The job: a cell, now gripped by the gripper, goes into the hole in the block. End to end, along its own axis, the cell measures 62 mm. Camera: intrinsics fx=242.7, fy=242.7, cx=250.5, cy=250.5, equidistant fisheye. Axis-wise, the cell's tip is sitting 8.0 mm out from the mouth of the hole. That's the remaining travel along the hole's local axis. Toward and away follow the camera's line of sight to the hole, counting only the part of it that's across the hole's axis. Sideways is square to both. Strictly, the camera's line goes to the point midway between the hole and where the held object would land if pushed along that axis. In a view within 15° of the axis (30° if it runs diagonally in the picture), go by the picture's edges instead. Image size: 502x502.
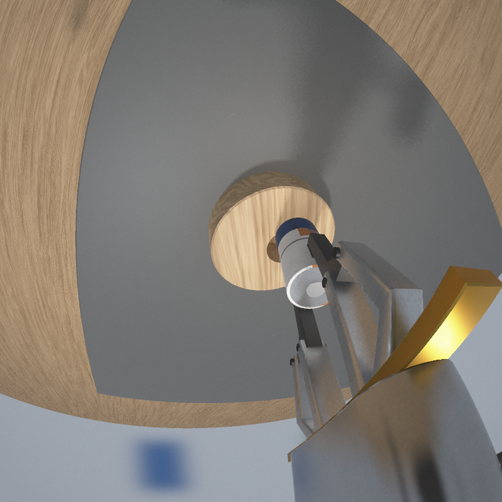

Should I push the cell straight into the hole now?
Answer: Not yet. Swing the cell's rear end 5 deg right and 12 deg away from the camera, pivoting on its tip. Shift the cell 10.7 mm left and 12.0 mm away from the camera. Then guide it straight in.

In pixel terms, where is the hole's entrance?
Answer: (286, 247)

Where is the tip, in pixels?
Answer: (296, 236)

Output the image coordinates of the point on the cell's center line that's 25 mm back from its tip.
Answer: (303, 254)

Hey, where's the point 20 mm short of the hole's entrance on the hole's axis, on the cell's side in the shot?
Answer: (294, 263)

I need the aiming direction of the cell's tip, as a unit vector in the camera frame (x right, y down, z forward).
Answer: [-0.02, -0.52, 0.85]

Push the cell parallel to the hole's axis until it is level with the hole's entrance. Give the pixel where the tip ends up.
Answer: (293, 231)

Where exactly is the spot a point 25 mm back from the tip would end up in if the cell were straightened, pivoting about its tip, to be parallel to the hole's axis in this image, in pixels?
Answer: (308, 257)
